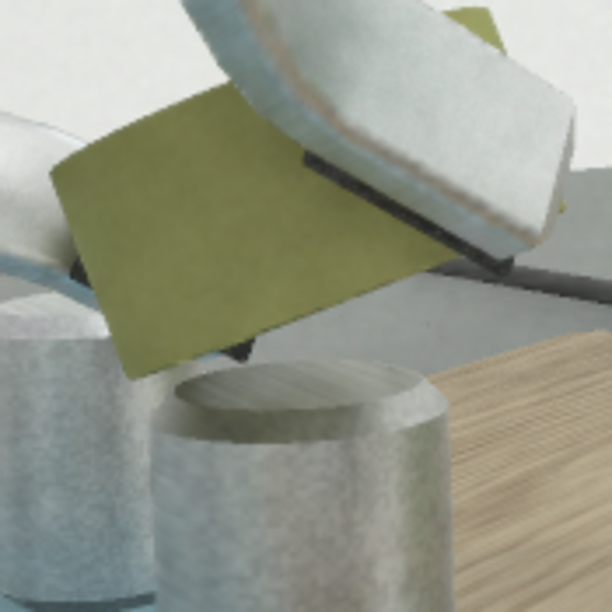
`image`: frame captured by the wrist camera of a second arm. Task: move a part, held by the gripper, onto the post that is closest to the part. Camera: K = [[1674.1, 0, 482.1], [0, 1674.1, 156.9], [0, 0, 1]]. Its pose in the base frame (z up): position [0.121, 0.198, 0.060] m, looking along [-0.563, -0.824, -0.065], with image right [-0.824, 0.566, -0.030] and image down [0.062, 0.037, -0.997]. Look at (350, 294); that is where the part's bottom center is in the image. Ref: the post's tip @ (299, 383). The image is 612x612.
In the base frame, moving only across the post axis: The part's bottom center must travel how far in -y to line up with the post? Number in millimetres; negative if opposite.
-0.2
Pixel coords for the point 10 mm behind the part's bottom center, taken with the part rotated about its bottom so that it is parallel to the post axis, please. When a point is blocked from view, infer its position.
(346, 170)
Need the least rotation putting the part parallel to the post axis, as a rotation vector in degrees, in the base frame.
[-15, -13, 0]
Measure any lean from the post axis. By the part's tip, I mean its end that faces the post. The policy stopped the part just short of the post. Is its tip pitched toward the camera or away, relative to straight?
Its tip is pitched toward the camera.
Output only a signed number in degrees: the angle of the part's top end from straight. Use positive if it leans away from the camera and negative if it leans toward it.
7
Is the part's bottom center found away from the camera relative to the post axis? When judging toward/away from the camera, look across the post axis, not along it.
yes
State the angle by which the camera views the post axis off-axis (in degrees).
79
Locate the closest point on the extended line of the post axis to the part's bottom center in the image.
(295, 301)
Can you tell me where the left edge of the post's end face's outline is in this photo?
(173, 389)
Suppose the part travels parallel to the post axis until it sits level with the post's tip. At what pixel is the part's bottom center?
(353, 374)
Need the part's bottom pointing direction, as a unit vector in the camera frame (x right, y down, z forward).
[0.36, 0.93, -0.03]
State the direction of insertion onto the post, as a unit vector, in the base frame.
[0.00, 0.00, -1.00]
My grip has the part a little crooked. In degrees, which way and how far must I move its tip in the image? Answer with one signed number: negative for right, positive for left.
19°
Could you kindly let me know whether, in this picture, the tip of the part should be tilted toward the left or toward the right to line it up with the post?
The tip should be tilted toward the left.
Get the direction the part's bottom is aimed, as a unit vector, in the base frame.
[-0.22, 0.26, -0.94]
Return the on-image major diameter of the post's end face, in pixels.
249
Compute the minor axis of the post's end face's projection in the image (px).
49
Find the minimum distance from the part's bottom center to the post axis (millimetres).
5.1
